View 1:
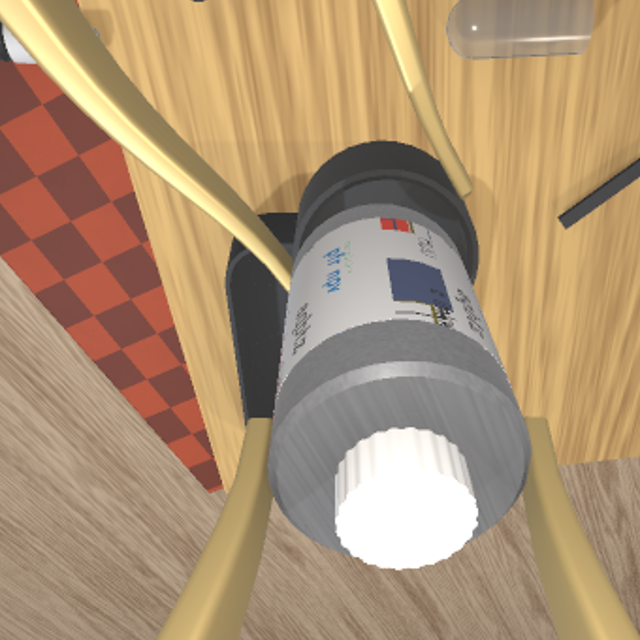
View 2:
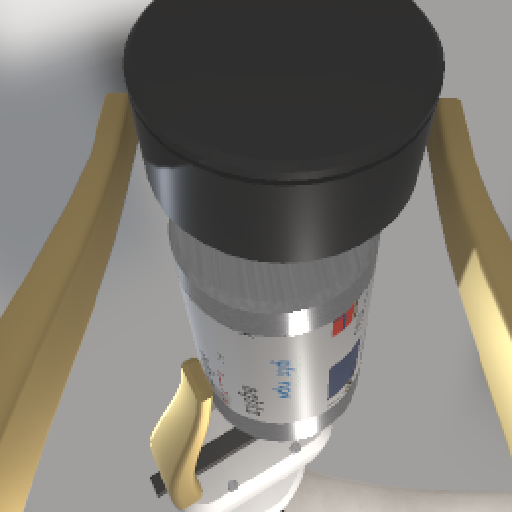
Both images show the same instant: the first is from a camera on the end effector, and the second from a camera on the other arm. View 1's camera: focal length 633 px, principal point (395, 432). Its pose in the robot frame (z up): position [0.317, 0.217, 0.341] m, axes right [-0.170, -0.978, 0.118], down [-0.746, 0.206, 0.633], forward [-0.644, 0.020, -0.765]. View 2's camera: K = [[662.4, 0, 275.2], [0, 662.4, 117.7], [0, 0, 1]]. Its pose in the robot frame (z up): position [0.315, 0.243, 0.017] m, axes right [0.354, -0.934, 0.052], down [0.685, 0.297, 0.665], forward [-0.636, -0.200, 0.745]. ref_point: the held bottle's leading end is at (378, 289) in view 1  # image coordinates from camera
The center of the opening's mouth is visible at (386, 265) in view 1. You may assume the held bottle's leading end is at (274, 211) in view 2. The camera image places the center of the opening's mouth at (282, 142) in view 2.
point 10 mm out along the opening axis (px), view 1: (388, 278)
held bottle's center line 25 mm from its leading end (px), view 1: (383, 327)
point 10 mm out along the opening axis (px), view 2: (281, 168)
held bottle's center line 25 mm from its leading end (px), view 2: (276, 264)
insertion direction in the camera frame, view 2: [0.01, -0.67, -0.74]
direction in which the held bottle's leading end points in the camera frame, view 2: [-0.03, -0.70, -0.72]
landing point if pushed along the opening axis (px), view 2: (274, 156)
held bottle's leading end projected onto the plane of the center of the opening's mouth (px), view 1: (375, 257)

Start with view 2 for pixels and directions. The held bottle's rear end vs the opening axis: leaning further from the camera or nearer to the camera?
nearer

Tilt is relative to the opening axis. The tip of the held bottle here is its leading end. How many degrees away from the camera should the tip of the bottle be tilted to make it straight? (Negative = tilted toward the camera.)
-1.6°

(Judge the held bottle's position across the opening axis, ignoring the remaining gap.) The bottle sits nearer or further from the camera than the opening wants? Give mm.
Nearer, 4 mm.

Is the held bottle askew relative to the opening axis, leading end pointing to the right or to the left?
left

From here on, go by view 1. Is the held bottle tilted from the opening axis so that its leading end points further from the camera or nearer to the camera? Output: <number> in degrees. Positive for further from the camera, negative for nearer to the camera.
2.3

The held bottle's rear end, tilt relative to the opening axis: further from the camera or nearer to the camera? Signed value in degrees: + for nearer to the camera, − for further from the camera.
2.3
